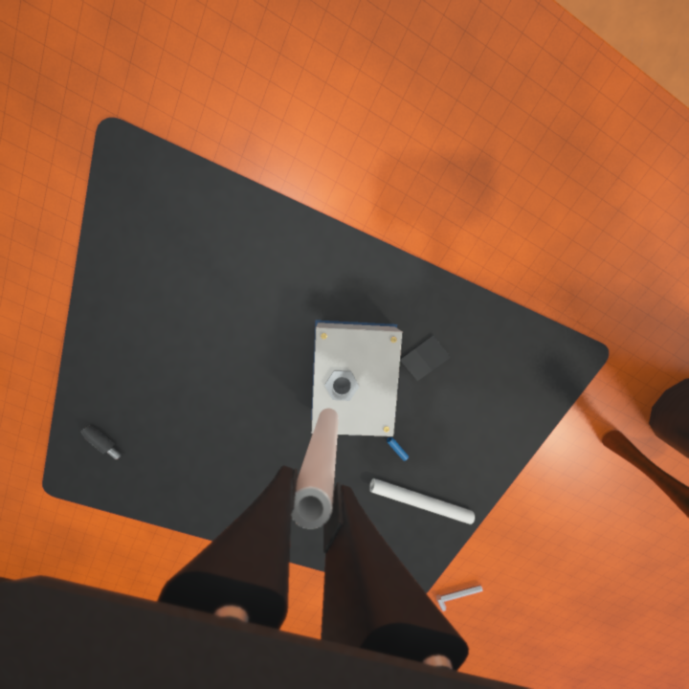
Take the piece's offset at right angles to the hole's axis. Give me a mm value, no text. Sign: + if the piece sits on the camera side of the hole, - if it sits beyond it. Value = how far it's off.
-8.1

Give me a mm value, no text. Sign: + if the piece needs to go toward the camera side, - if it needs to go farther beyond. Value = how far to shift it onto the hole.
8.1

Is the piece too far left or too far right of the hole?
left

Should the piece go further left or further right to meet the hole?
right

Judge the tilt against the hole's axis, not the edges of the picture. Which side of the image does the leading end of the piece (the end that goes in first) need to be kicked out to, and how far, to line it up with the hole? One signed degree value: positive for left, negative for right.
1.7°

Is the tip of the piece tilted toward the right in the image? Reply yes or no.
yes

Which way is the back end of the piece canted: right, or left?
It's canted left.

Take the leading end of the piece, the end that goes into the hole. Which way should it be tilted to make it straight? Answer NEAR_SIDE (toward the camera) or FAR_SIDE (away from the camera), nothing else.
NEAR_SIDE

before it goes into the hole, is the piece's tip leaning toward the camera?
no
